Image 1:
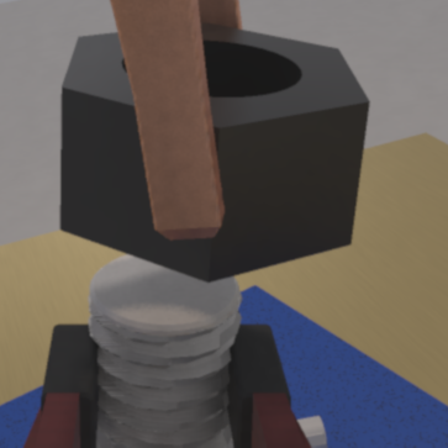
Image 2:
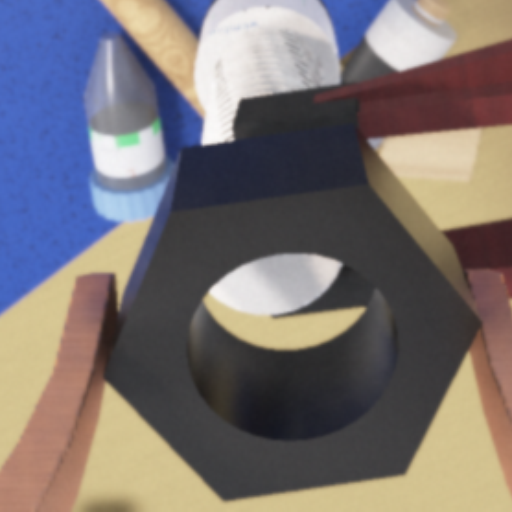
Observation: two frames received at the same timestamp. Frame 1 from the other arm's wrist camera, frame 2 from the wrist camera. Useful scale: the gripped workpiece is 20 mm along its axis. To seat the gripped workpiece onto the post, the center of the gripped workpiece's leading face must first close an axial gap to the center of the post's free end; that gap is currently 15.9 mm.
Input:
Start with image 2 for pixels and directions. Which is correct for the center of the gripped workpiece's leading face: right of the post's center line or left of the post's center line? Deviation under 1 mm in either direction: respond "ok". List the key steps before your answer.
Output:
Leading end at (288, 268), post at (267, 249)
Gap along the axis ≈ 15.9 mm
Pushed straight on, it lands at (286, 214)
Its miss has a component of 19.3 px right
Scale that way ≈ 6.76 px/mm
Offset = 19.3 / 6.76 = 2.9 mm
Answer: Right
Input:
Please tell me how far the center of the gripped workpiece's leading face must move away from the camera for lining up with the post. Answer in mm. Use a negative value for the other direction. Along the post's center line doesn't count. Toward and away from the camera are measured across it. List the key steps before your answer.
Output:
Image 2: leading end at (288, 268), post at (267, 249)
Image 1: leading end at (202, 200), post at (164, 284)
Let g be the gap along the axis, d the offset away from image 2's camera, and s the offset to the right in image 2
s ≈ 2.9 mm
In image 2 it looks 2.5 mm out along the axis: 0.48 g + 0.88 d - 0.02 s = 2.5
In image 1 it looks 11.8 mm out along the axis: 0.86 g + 0.06 d - 0.51 s = 11.8
Solving: g = 15.8 mm, d = -5.7 mm
Answer: 5.7
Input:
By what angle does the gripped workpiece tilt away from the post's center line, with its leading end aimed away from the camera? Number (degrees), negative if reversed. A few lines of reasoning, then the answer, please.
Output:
Leading end at (288, 268)
20 mm back along its center line: (293, 348)
If it were straight, that would be at (291, 354)
The difference has a component of 5.9 px toward the camera
At about 7.42 px/mm, that's 5.9 / 7.42 = 0.8 mm
Its rear end leans asin(0.8 / 20) = 2° that way, so its leading end points away from the camera
Answer: 2
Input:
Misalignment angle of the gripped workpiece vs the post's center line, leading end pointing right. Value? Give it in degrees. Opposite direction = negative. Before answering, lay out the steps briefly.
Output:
Leading end at (288, 268)
20 mm back along its center line: (293, 348)
If it were straight, that would be at (291, 354)
The difference has a component of 2.1 px right
At about 8.62 px/mm, that's 2.1 / 8.62 = 0.2 mm
Its rear end leans asin(0.2 / 20) = 1° that way, so its leading end points left
Answer: -1
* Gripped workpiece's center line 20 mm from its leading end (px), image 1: (211, 68)
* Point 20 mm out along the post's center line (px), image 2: (267, 322)
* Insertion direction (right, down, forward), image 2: [-0.05, -0.33, 0.94]
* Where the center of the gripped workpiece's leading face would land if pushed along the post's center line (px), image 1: (199, 297)
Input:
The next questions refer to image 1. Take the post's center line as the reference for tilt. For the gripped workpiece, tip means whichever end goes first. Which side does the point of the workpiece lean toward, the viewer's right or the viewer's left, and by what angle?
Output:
The viewer's left, 2°
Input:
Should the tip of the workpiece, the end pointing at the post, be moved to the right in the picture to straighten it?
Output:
Yes
